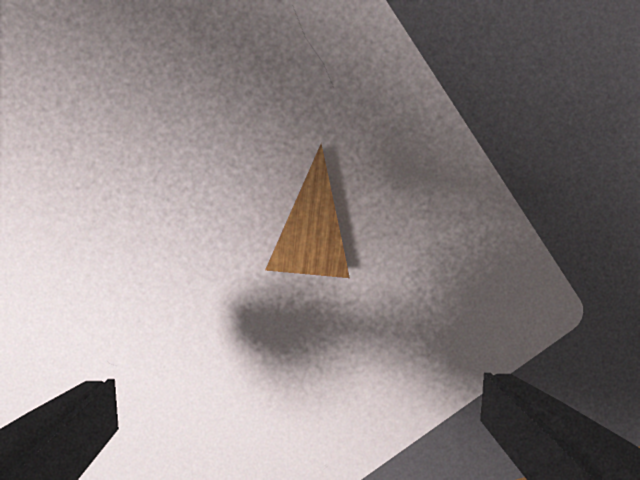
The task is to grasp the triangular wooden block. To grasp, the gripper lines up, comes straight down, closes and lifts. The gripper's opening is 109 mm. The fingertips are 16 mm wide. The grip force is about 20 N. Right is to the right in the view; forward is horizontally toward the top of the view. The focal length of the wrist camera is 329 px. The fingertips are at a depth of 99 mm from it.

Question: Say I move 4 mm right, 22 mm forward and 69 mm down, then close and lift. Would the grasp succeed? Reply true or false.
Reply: true
